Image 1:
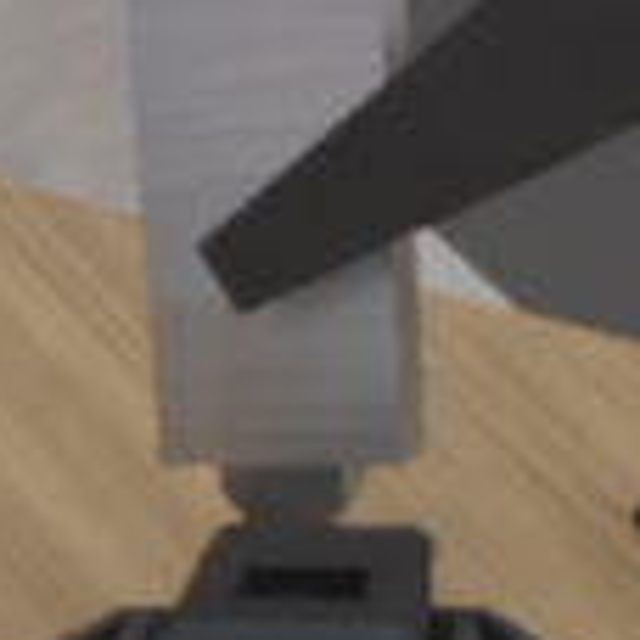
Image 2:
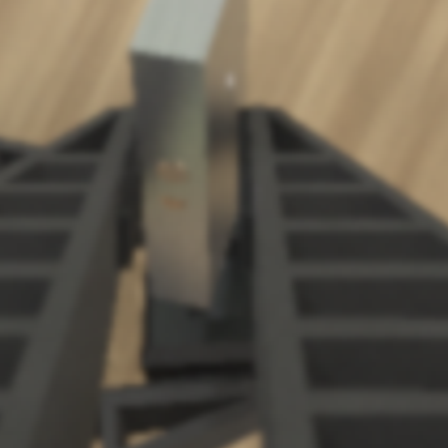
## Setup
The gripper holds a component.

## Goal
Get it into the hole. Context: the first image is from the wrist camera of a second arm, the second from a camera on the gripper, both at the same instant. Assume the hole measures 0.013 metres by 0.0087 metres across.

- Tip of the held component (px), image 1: (296, 516)
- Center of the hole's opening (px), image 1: (303, 582)
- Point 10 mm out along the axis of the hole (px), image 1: (302, 485)
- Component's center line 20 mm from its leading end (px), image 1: (284, 309)
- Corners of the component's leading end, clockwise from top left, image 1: (246, 522), (266, 511), (346, 511), (328, 522)
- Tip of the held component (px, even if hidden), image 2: (201, 252)
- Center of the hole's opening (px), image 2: (217, 278)
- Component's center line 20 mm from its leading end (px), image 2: (199, 168)
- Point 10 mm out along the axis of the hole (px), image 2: (208, 244)
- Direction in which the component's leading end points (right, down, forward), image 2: [0.01, 0.74, 0.67]
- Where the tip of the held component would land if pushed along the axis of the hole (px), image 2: (208, 276)
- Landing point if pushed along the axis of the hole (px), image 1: (297, 587)

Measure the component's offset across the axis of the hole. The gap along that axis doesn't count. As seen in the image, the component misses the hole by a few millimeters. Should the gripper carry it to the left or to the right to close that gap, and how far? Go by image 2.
To the right, 1 mm

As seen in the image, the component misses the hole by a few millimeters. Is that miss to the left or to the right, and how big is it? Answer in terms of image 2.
To the left, 1 mm

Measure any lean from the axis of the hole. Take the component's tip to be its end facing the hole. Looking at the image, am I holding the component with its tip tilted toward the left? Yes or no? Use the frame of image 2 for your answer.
Yes

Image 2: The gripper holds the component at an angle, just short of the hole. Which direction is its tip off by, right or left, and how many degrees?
Left, 8 degrees

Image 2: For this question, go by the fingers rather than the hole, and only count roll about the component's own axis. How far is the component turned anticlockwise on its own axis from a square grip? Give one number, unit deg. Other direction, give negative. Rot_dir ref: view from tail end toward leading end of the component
-13

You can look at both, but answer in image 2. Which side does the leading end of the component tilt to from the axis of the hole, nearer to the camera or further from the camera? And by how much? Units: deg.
2 deg nearer

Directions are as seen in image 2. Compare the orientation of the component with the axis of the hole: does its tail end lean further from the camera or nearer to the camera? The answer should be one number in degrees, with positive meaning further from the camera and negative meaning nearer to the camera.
2

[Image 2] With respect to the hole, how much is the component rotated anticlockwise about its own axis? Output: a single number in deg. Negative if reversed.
-13

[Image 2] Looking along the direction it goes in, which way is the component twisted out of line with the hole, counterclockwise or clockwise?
It's twisted 13° clockwise out of line.

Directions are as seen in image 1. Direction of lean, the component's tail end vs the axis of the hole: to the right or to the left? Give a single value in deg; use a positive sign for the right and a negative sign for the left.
-3

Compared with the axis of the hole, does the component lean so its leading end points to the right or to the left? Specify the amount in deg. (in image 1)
3 deg right
